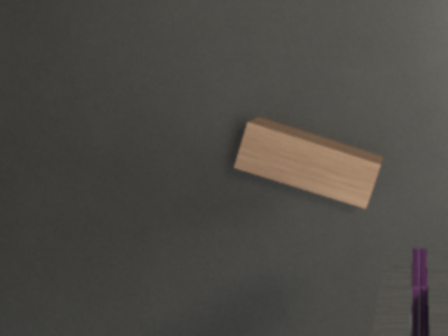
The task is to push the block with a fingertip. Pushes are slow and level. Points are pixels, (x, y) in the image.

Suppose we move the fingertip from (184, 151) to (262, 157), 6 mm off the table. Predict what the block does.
It slides along with almost no turn.
